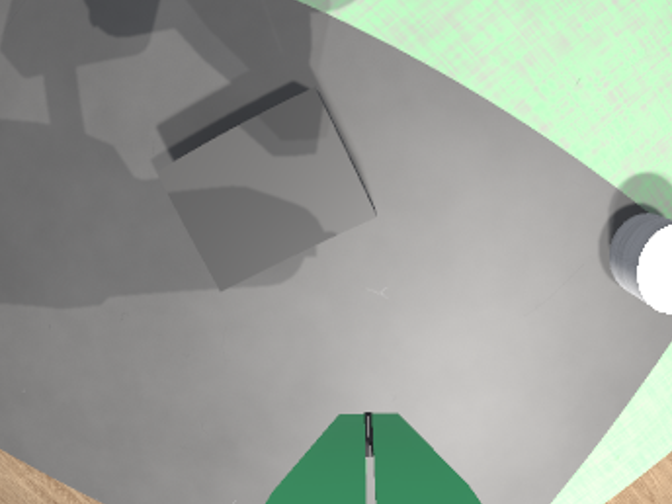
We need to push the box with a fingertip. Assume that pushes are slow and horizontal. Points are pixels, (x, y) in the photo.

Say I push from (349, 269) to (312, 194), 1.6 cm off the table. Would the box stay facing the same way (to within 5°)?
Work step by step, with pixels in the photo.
In the photo, it goes mostly up.
The center of mass is at (269, 188).
The push's line passes right of the center of mass.
Pushing up, right of the center of mass, turns it counterclockwise.
Answer: No
